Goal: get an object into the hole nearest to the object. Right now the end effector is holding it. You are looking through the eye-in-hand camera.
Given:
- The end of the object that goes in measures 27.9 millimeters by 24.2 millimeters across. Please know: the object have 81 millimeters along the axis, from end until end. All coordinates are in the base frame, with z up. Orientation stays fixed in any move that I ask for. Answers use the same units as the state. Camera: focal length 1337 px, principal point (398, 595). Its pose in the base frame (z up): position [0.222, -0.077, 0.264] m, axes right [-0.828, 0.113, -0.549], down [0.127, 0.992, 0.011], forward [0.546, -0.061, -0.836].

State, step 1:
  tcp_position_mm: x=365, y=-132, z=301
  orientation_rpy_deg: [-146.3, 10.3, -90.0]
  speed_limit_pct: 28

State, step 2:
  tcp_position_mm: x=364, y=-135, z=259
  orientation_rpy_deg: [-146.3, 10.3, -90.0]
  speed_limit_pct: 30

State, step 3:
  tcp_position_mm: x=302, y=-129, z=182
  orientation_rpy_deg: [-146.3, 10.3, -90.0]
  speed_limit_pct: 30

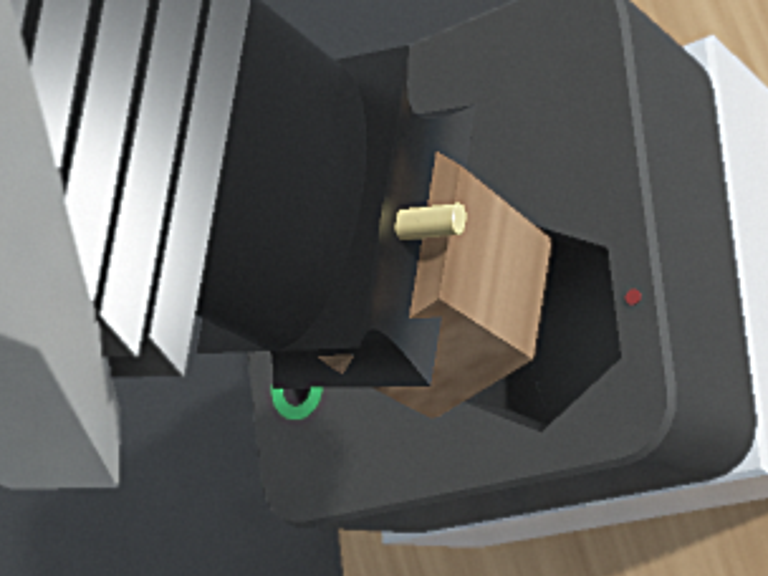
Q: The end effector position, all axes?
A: x=302, y=-129, z=182
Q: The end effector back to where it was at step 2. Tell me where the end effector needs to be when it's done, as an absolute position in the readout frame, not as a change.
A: x=364, y=-135, z=259
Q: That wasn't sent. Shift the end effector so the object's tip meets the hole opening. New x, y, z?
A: x=308, y=-133, z=151
